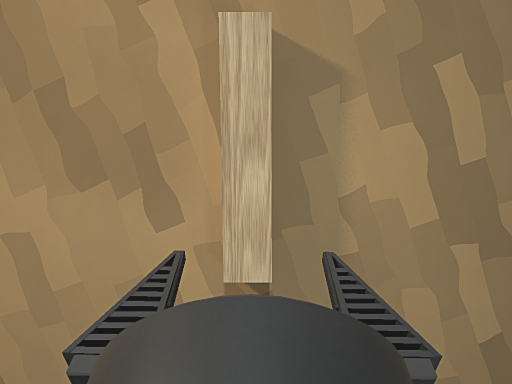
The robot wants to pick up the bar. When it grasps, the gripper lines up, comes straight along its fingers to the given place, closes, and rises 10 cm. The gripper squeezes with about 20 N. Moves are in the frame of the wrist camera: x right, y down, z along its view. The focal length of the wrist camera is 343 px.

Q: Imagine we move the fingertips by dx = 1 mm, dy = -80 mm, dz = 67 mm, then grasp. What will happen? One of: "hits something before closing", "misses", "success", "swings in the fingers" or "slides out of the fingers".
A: success

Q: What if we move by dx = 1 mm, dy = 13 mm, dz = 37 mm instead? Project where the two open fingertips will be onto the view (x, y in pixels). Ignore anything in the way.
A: (202, 266) and (310, 267)

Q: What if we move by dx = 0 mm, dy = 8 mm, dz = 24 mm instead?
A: (195, 262) and (312, 263)
